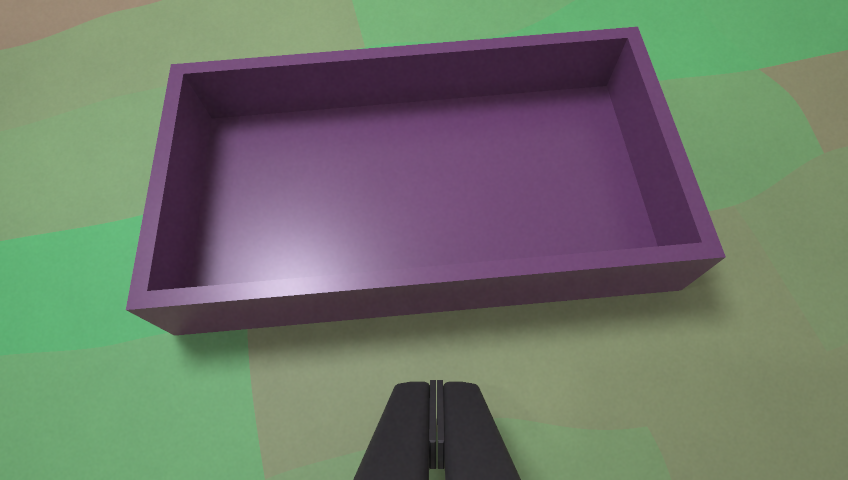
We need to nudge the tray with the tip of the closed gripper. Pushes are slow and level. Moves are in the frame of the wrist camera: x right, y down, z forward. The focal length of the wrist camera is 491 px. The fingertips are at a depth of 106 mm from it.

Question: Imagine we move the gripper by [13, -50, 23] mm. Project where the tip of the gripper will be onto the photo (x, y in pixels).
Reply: [482, 176]

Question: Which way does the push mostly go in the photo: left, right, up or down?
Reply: up

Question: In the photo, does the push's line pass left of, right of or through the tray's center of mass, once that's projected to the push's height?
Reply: Right of it

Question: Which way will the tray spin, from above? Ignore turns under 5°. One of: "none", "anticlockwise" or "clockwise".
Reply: anticlockwise
